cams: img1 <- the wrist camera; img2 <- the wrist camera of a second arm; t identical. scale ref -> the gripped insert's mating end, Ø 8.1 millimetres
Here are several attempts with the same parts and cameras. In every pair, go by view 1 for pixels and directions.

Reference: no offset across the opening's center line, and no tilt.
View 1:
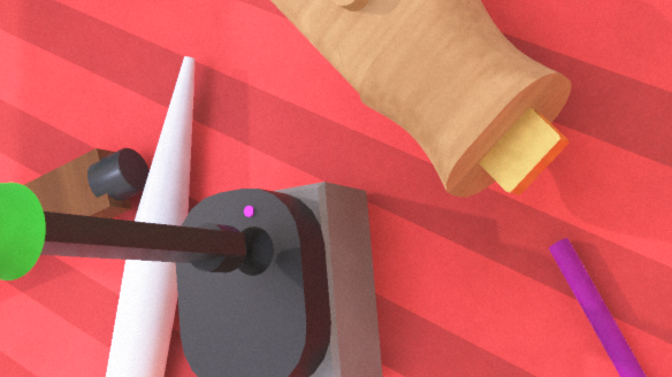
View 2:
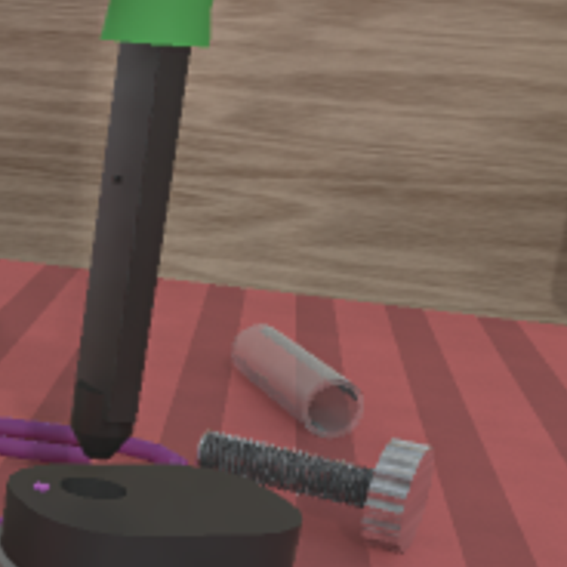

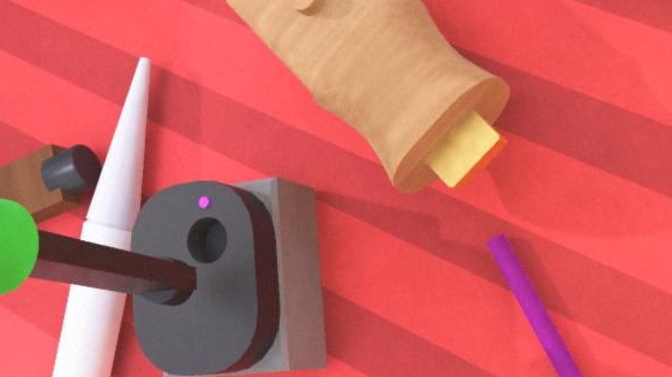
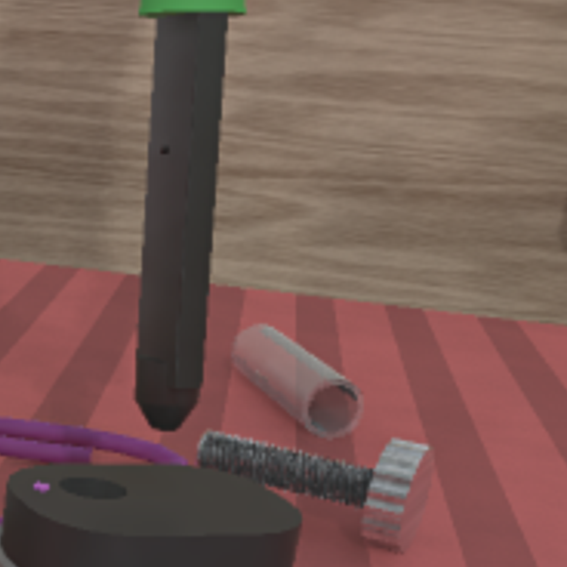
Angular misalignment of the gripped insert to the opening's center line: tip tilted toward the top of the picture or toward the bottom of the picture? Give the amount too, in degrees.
down, 3°
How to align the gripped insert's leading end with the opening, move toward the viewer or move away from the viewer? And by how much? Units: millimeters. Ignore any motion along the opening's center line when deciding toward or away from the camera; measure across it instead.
away, 2 mm
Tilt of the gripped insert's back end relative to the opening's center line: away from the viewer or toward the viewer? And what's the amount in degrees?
toward, 6°
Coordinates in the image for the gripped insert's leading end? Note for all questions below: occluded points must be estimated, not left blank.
x=184, y=284
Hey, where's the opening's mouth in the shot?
x=206, y=240
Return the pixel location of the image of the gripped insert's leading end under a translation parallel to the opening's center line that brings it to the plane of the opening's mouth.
x=208, y=287
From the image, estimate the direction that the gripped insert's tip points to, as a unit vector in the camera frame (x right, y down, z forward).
[0.29, 0.13, 0.95]

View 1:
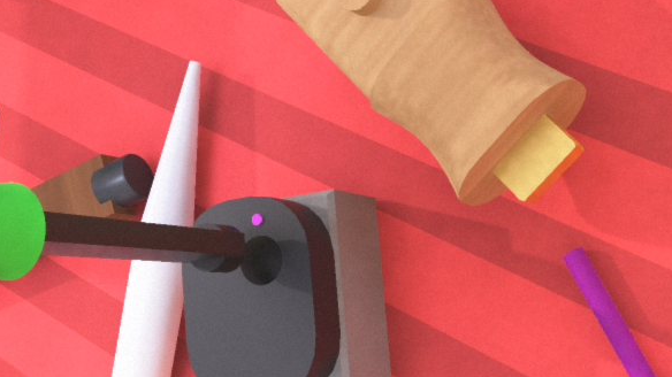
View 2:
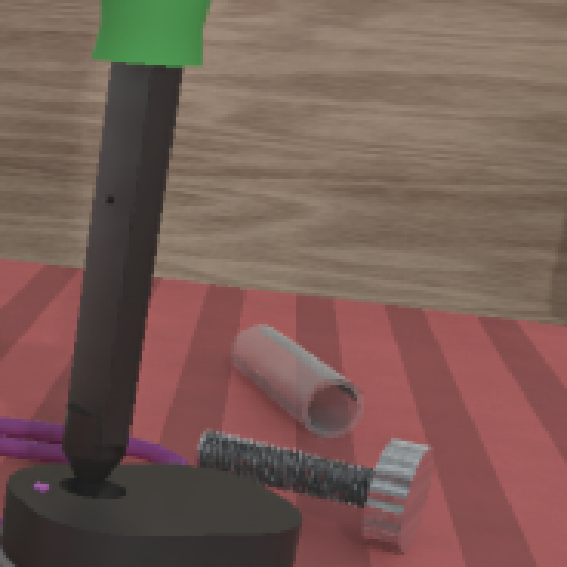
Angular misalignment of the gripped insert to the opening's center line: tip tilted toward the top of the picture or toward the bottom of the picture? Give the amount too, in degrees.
0°
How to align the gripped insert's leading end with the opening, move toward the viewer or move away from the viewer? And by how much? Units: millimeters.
toward, 3 mm
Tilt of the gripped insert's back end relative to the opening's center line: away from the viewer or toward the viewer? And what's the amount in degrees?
0°
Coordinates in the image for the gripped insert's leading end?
x=238, y=250
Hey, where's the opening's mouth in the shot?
x=260, y=260
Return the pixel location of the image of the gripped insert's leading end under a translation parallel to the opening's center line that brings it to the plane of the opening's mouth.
x=246, y=250
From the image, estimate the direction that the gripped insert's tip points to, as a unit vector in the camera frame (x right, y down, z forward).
[0.46, 0.05, 0.89]

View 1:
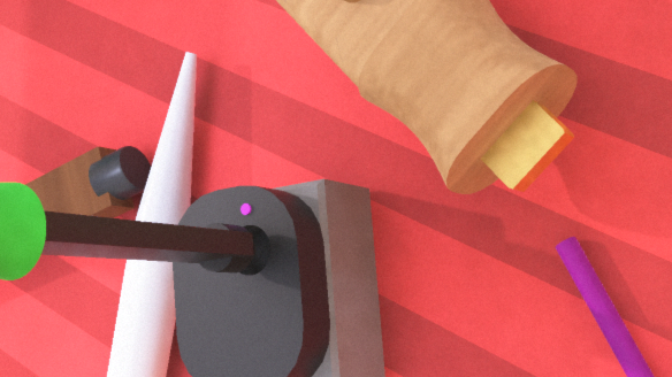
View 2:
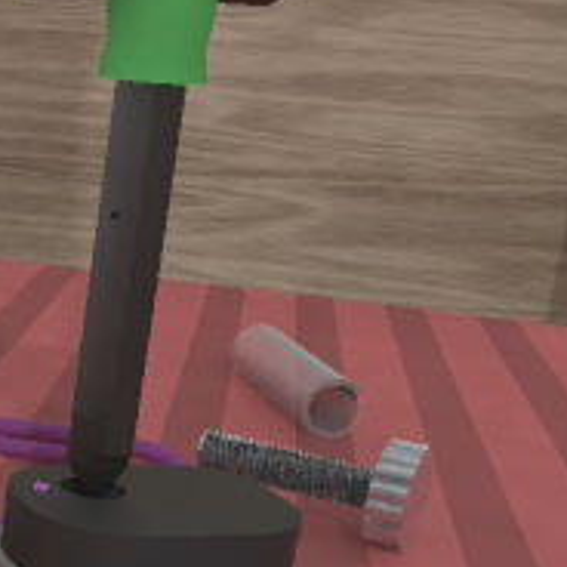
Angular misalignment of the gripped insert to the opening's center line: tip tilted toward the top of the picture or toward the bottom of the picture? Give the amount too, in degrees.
0°
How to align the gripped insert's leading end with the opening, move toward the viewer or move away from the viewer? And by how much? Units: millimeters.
0 mm
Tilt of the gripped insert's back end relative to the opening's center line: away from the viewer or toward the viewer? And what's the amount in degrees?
0°
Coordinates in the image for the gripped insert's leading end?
x=247, y=250
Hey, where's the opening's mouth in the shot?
x=249, y=250
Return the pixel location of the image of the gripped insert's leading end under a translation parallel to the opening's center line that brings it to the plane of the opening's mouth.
x=248, y=250
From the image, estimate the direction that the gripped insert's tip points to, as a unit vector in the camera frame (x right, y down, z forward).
[0.48, 0.05, 0.87]
